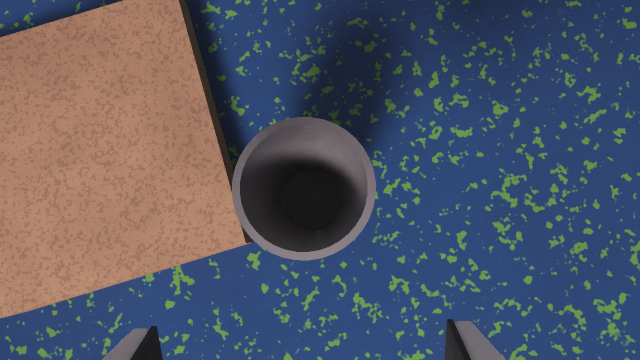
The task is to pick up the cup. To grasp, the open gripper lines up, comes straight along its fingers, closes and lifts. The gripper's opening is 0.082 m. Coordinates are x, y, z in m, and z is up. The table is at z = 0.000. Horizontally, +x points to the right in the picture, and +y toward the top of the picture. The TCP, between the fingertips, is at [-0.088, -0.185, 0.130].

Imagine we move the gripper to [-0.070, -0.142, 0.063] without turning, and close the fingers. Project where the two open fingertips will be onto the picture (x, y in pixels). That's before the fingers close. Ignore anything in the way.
[264, 214] and [443, 208]

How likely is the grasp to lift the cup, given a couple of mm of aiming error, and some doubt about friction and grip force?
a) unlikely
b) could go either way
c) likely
a
